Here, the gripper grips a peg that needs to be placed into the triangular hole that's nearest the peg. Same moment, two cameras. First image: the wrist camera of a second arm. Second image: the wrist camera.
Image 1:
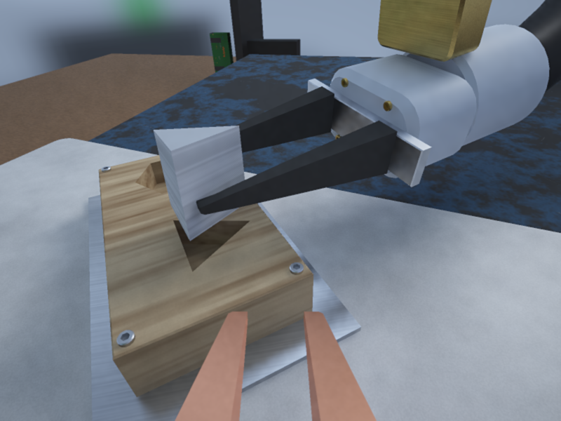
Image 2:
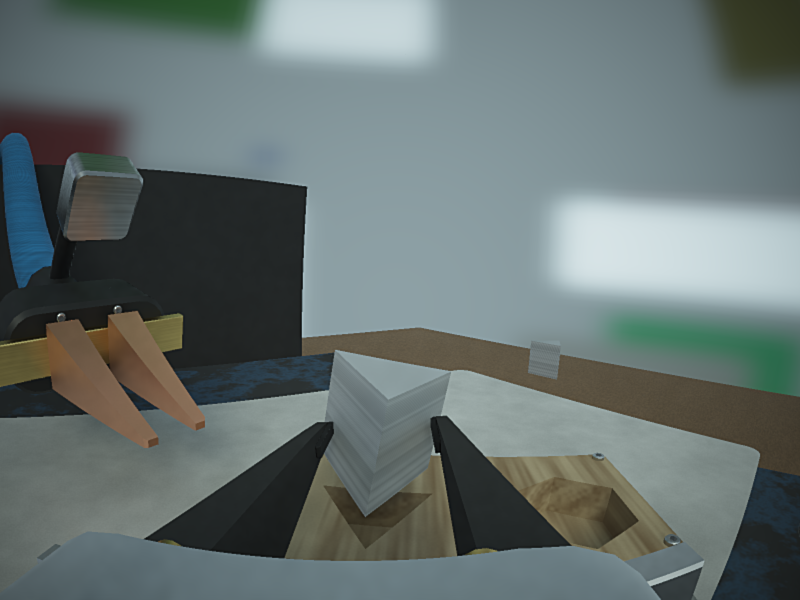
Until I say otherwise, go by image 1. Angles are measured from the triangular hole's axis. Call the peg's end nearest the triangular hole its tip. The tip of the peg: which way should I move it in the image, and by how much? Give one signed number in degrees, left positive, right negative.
-2°
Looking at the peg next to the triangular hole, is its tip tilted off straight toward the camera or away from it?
Its tip is tilted off toward the camera.
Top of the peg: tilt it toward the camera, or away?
Toward
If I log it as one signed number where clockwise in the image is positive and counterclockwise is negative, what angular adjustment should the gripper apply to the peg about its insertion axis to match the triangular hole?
2°
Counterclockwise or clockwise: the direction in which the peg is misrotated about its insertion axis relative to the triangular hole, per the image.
counterclockwise
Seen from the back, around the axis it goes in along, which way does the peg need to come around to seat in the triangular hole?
Clockwise
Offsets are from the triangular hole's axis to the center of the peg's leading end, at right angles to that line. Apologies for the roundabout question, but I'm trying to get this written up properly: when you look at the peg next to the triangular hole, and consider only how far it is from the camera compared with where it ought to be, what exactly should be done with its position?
Move it farther from the camera
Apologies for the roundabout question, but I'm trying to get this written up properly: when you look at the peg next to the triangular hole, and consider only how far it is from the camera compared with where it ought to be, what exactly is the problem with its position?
It's too close to the camera
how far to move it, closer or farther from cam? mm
farther, 1 mm
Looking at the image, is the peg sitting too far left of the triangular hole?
No
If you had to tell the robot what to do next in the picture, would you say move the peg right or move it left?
I'd say move it left.
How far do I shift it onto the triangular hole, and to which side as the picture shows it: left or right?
1 mm to the left
